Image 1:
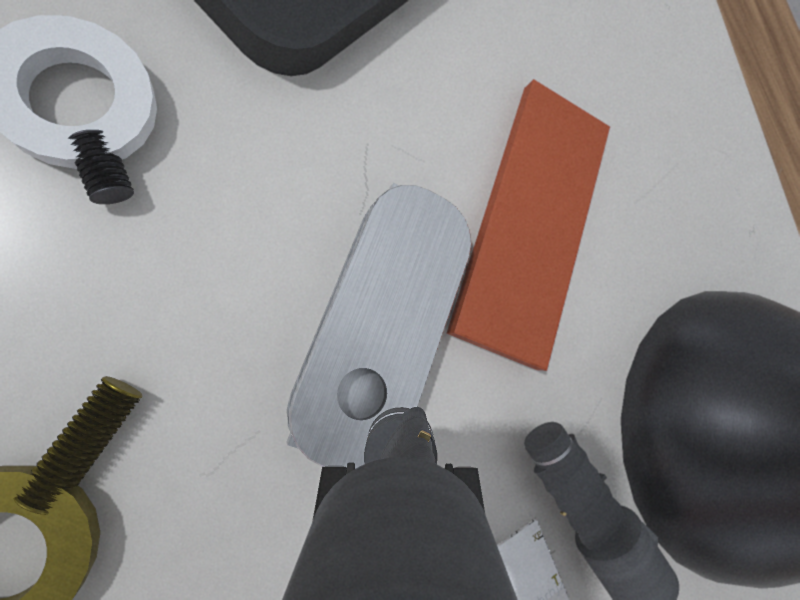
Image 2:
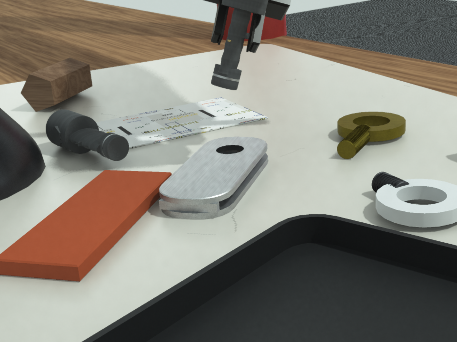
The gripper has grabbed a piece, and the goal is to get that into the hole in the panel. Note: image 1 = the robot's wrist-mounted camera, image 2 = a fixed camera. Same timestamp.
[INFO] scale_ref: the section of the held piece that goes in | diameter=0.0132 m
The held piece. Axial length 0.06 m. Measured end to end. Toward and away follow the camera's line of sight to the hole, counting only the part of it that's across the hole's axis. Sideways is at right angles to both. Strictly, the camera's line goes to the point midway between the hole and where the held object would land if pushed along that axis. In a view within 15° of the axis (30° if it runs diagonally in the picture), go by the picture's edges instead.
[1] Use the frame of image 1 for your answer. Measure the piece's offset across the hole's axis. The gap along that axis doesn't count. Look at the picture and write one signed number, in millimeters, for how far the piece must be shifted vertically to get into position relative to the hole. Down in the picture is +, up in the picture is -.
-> -5.2 mm

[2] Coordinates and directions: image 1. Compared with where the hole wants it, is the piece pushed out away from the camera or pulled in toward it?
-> Pushed out

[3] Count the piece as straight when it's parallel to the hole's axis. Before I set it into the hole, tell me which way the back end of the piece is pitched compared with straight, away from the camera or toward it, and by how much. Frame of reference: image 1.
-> Toward the camera by 14°

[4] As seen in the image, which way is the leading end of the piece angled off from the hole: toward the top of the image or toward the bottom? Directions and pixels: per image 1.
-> top

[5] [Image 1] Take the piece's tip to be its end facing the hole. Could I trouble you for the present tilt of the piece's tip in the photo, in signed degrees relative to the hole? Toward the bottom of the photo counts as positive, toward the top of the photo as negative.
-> -15°
